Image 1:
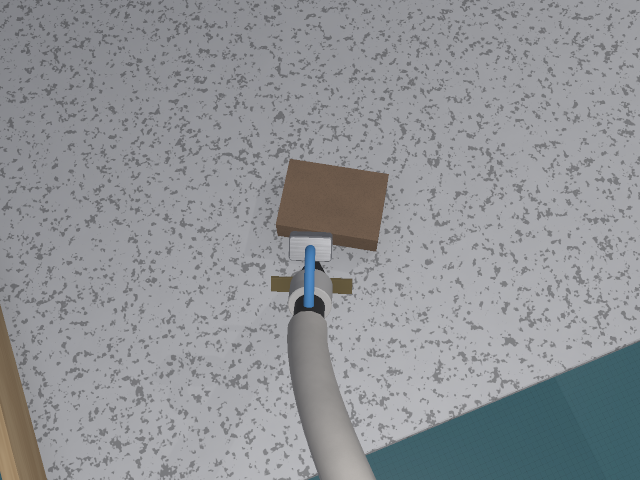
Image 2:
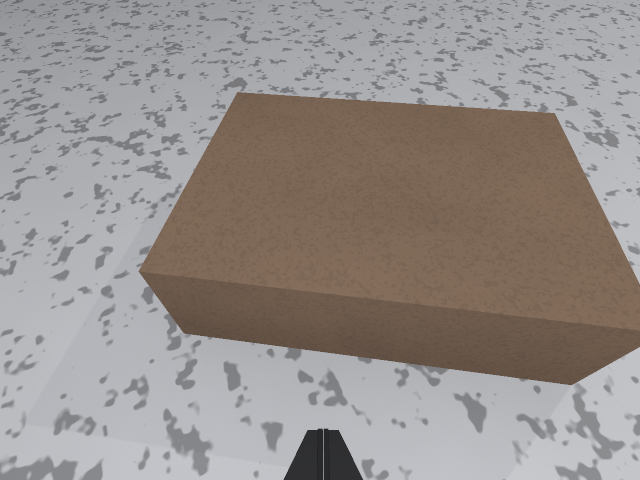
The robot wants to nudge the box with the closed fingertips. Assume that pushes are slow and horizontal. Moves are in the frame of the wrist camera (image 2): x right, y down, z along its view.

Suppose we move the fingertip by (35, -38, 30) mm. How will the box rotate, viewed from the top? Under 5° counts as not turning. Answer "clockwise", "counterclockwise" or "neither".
counterclockwise

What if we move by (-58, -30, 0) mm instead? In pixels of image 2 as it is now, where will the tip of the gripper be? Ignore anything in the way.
(136, 343)
